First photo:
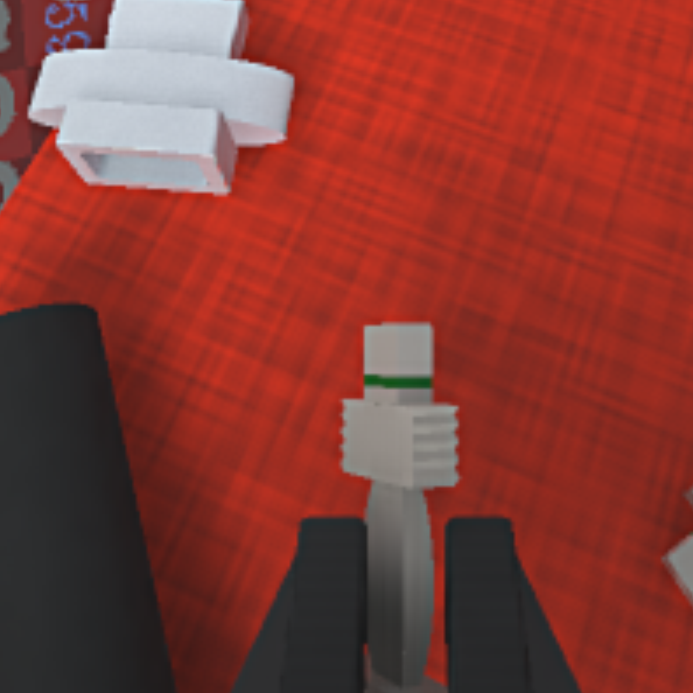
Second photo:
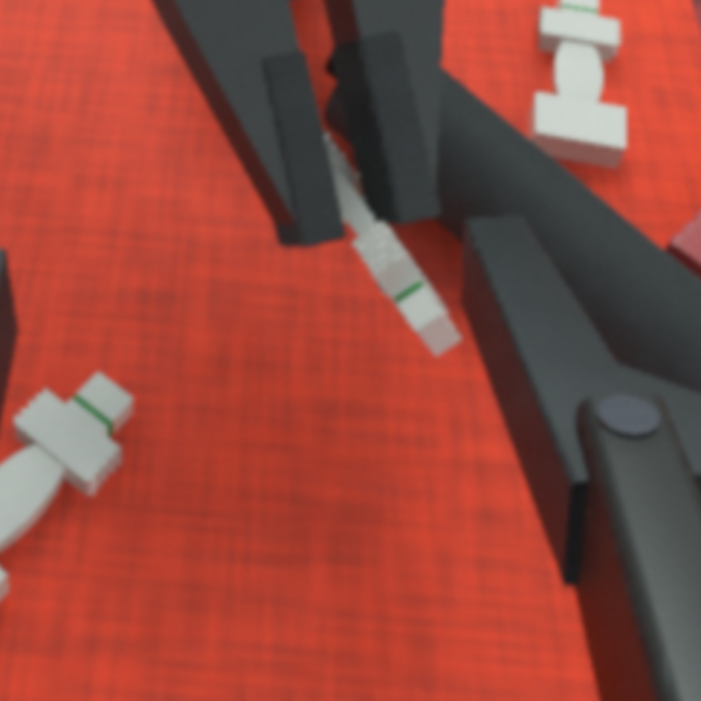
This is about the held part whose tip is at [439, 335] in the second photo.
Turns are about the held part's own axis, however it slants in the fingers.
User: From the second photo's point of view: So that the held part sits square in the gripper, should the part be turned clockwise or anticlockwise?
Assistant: Clockwise
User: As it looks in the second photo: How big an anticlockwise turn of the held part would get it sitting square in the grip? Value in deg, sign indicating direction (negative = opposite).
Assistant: -30
